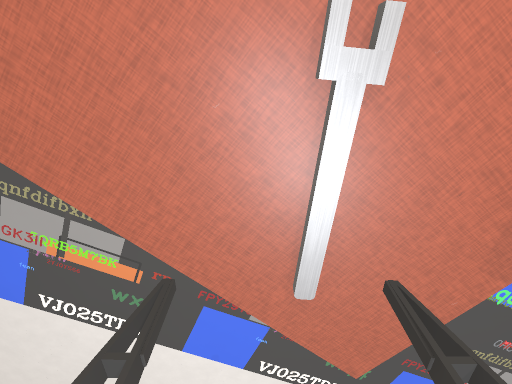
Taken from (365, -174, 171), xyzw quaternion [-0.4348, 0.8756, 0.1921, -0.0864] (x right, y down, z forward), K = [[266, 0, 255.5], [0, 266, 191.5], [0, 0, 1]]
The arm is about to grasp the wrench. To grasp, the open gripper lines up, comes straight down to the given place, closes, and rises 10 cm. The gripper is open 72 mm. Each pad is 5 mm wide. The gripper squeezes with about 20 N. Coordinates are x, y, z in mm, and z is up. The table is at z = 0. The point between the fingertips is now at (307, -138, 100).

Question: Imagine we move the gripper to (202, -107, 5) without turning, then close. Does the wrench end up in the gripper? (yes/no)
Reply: no
